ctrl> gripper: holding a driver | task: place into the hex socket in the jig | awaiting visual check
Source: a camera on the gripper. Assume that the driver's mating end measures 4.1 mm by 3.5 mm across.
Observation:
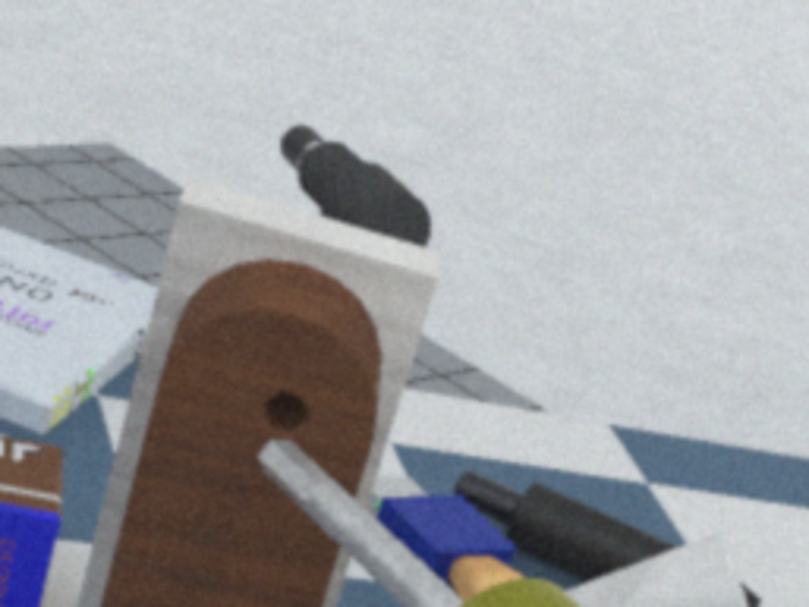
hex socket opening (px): (285, 414)
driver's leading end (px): (275, 454)
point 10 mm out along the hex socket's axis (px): (277, 455)
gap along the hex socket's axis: 0.49 cm
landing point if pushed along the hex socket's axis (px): (279, 434)
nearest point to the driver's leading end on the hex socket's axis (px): (281, 433)

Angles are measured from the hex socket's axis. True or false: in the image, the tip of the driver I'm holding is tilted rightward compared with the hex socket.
False

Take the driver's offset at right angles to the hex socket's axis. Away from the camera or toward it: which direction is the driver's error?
Away from the camera.

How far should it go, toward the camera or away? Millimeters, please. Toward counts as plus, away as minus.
+2.4 mm

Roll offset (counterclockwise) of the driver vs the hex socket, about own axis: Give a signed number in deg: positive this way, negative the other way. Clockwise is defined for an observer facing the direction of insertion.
4
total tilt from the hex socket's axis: 32°
